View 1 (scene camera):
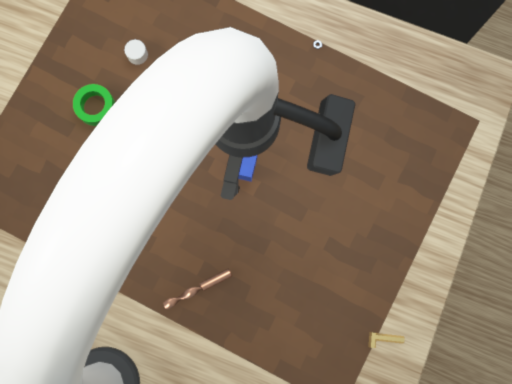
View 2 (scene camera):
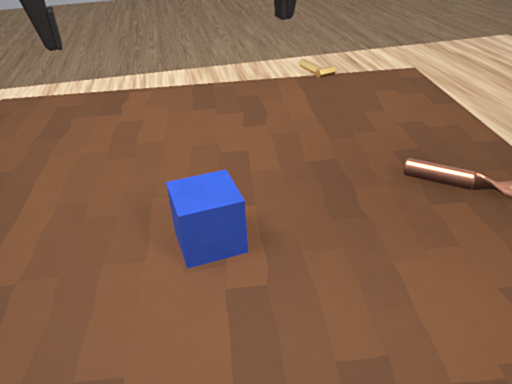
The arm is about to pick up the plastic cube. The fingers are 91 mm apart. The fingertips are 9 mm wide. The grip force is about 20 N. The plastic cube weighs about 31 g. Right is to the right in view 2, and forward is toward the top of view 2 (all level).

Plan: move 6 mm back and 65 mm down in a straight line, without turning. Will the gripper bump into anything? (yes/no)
no
